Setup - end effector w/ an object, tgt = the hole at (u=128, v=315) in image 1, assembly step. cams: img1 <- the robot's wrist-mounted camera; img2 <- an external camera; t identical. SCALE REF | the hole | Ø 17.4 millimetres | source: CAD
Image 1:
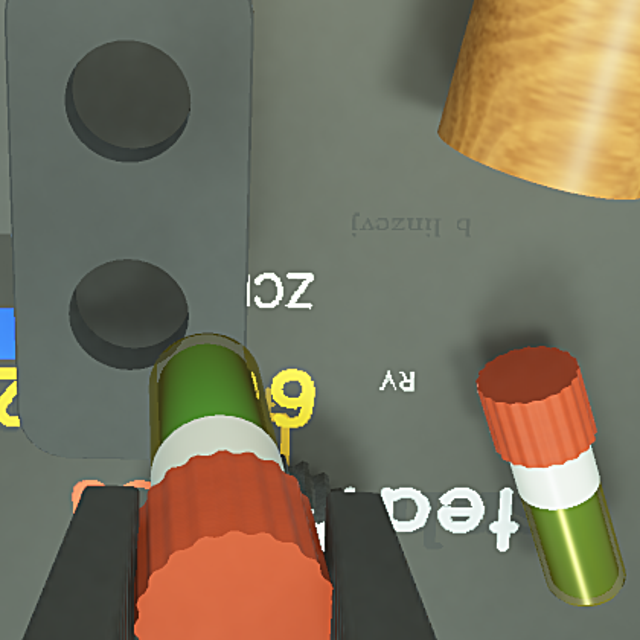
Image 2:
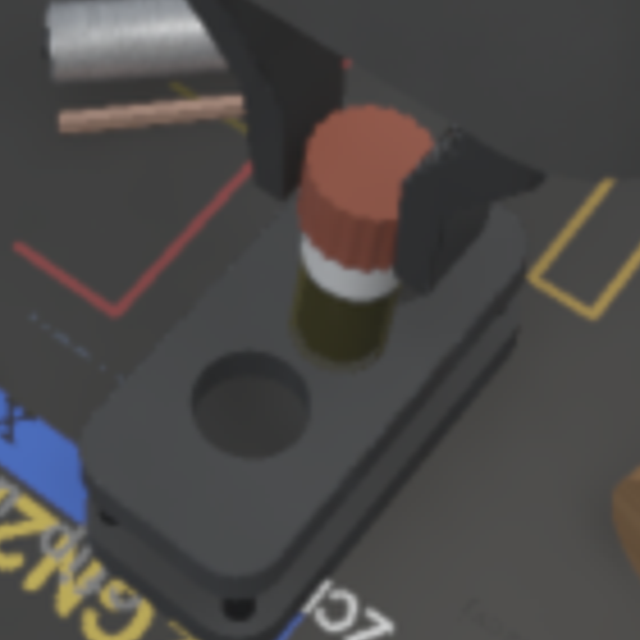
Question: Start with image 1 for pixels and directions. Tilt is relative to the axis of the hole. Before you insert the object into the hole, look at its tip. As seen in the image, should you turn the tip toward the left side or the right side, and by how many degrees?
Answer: The right side, 5 degrees
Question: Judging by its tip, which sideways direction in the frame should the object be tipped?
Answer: Right
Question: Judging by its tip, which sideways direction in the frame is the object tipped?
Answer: Left
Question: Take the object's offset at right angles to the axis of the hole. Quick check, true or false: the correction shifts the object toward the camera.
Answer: False
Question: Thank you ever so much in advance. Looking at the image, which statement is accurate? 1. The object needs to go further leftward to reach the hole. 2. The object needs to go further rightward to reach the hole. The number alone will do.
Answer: 1
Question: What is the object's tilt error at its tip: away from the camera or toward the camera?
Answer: The tip is off by 2° away from the camera.
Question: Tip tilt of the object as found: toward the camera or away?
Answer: As found, the tip is tilted 2° away from the camera.
